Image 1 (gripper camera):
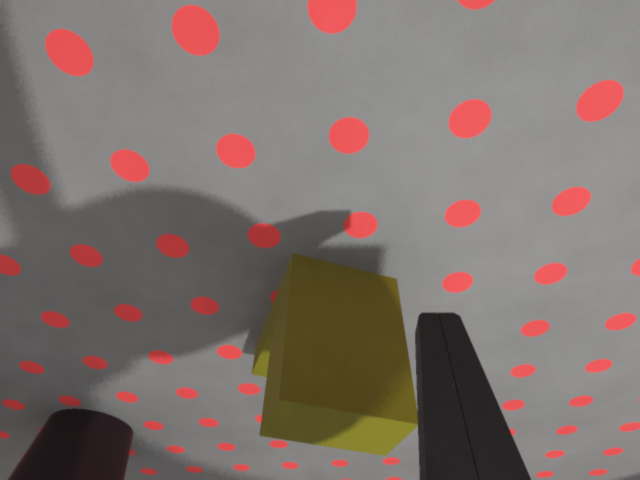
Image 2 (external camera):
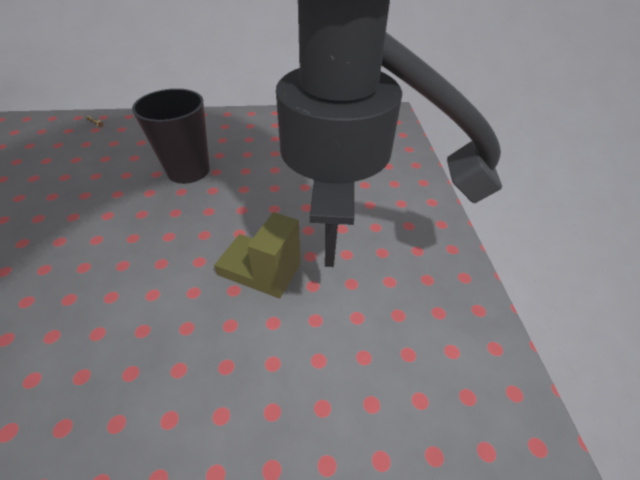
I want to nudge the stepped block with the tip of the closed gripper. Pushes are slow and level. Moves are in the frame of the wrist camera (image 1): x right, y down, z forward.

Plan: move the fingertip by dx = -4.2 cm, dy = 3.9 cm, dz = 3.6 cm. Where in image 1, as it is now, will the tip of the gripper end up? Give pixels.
(289, 412)

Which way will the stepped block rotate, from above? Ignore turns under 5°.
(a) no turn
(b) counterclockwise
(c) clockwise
b

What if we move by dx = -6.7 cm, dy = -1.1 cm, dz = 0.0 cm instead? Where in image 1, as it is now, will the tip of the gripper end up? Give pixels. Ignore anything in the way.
(186, 277)

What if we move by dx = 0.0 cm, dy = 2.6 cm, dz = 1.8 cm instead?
(419, 393)

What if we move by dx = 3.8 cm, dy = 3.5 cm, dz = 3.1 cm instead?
(522, 404)

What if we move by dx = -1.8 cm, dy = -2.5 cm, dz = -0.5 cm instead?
(370, 227)

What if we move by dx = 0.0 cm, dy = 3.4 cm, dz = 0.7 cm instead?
(429, 433)
